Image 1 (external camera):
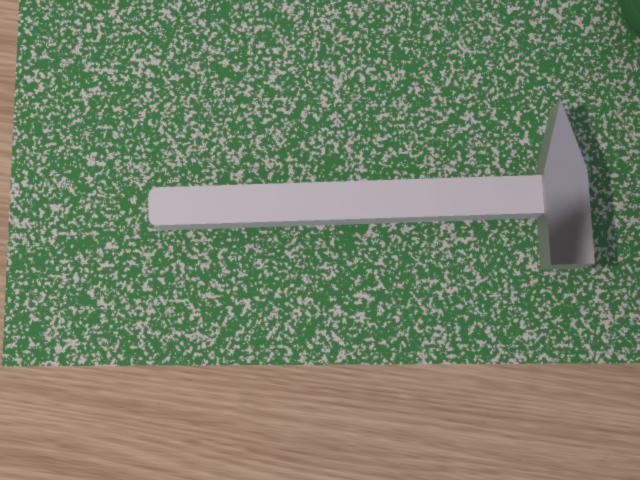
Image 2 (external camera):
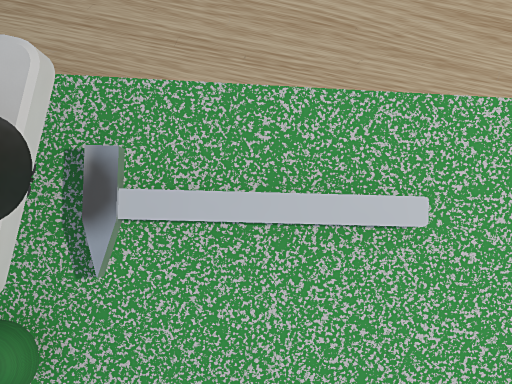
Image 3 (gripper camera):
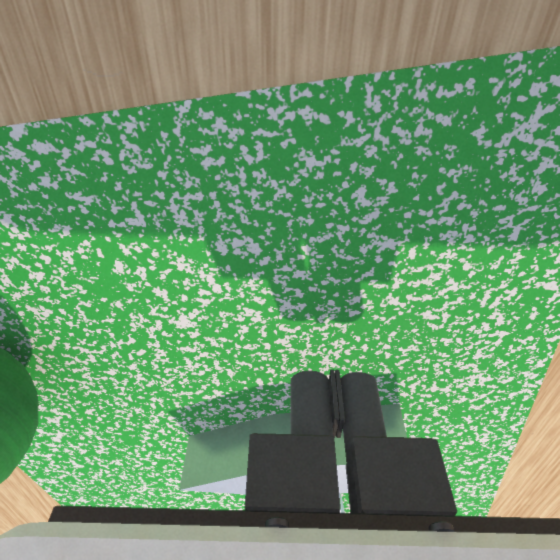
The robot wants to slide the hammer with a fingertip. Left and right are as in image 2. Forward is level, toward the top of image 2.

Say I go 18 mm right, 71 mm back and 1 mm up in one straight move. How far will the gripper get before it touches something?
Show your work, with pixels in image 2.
Path of the gripper's tip: (26, 178) to (51, 283)
Height above the table: 16 mm to 17 mm
Nothing is in the way.
Answer: All the way
